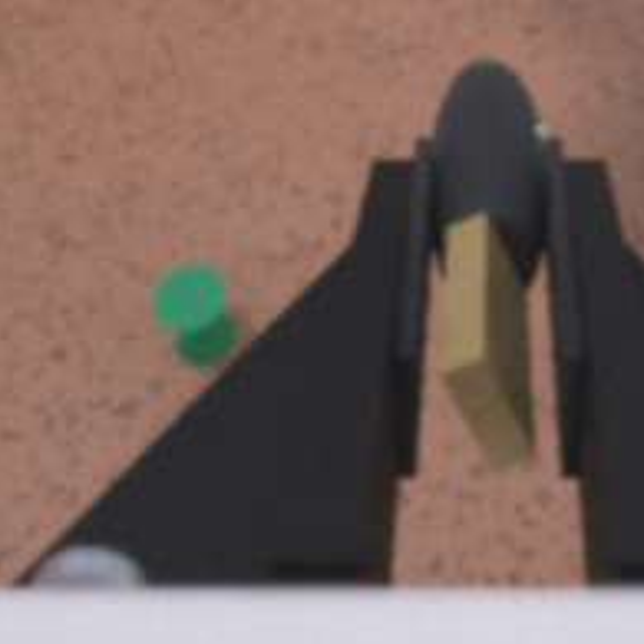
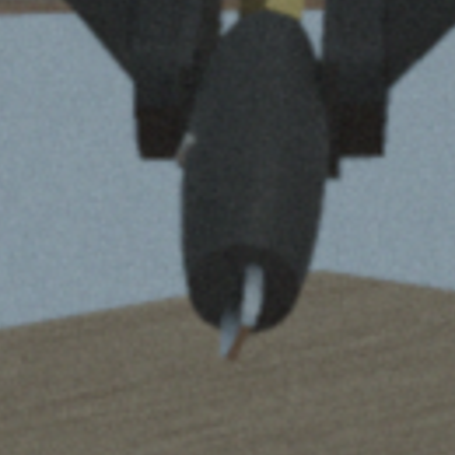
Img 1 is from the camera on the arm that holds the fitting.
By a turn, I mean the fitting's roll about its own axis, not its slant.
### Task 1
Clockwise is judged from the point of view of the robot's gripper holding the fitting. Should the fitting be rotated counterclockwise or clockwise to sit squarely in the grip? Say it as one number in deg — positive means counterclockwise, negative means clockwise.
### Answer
-24
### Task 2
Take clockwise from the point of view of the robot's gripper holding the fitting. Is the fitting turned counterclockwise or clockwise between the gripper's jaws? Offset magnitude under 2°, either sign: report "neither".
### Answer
Counterclockwise
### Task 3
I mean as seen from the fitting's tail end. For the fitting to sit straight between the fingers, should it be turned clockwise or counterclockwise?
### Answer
Clockwise
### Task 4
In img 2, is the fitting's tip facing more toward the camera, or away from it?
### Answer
Toward
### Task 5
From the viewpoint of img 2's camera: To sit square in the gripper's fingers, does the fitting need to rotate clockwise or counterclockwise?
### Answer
Counterclockwise
